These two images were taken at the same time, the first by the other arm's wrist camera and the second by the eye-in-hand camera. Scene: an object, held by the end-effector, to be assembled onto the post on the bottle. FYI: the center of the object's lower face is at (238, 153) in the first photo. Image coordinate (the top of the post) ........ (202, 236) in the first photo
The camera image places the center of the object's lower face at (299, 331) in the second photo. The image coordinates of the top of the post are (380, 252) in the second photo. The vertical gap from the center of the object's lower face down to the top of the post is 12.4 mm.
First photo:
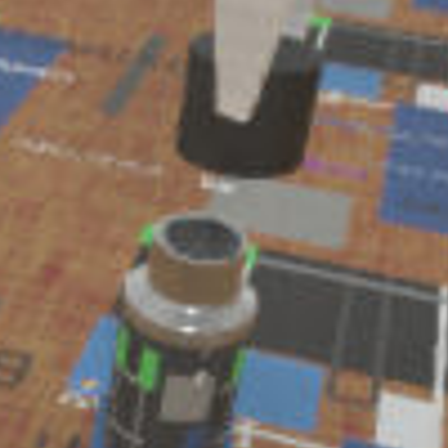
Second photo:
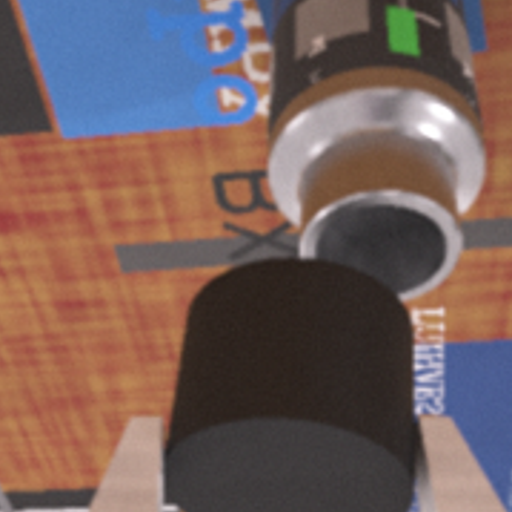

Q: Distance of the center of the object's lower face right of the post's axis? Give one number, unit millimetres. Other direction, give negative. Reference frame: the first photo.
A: 3.4

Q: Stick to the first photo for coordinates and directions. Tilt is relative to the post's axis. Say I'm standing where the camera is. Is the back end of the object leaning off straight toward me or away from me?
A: Away

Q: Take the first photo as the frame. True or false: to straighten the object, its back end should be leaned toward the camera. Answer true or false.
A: true

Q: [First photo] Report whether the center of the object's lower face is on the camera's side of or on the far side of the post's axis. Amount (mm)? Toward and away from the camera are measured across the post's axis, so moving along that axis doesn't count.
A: far side, 8.1 mm

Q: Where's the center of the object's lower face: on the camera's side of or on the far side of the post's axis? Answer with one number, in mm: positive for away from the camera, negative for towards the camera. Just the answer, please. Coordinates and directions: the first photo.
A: 8.1

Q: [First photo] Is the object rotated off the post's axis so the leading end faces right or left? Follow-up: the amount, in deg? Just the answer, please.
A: right, 1.1°

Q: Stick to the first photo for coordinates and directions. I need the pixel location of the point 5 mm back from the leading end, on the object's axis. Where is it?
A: (243, 125)

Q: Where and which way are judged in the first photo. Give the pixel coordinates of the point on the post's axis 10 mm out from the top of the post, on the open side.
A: (212, 184)

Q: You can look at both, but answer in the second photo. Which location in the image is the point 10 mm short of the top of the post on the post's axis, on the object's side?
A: (385, 325)

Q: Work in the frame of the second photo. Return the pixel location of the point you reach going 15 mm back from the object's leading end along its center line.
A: (288, 463)

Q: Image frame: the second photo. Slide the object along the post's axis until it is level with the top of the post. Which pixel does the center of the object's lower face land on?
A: (299, 240)

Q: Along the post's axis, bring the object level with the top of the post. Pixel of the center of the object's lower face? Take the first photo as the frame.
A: (225, 217)
